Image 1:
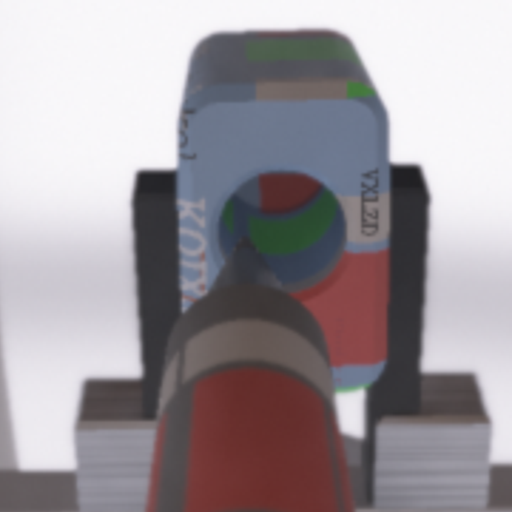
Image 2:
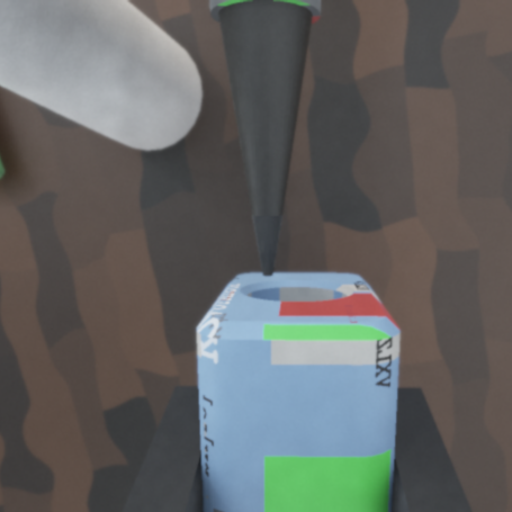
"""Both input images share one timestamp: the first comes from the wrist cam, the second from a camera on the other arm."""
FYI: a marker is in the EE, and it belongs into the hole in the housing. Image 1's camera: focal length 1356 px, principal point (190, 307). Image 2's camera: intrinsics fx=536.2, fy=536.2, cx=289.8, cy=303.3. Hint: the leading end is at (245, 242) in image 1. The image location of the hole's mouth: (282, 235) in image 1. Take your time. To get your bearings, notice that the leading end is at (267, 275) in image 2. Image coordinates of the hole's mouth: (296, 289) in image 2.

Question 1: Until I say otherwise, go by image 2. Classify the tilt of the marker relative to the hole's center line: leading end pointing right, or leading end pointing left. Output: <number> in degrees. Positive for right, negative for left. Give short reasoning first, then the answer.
Leading end at (267, 275)
30 mm back along its center line: (266, 81)
If it were straight, that would be at (266, 81)
The difference has a component of 0.3 px left
At about 6.55 px/mm, that's 0.3 / 6.55 = 0.0 mm
Its tail end leans asin(0.0 / 30) = 0° that way
=> 0
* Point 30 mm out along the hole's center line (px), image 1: (291, 318)
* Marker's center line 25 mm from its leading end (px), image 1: (246, 310)
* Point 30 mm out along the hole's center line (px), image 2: (297, 97)
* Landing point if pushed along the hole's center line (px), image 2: (267, 289)
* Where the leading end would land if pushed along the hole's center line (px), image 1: (245, 236)
